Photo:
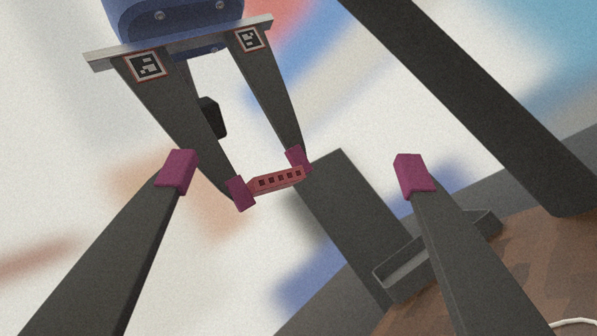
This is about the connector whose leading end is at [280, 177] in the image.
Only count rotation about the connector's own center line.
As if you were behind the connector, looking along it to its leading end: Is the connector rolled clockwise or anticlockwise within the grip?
anticlockwise
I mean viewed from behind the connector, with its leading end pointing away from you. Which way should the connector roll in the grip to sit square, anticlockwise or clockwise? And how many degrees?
13° clockwise
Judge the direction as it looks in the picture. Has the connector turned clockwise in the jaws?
yes
